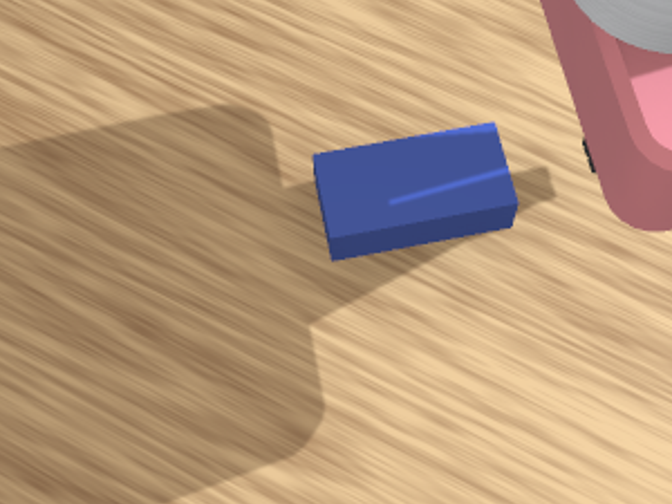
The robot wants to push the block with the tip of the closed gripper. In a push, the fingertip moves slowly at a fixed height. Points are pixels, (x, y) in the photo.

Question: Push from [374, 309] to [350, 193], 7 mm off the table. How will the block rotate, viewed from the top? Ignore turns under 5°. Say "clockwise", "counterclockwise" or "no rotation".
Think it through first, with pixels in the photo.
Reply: In the photo, it goes mostly up.
The center of mass is at [413, 191]. Projected to the push's height, it's at [413, 196].
The push's line passes left of the center of mass.
Pushing up, left of the center of mass, turns it clockwise.
Answer: clockwise
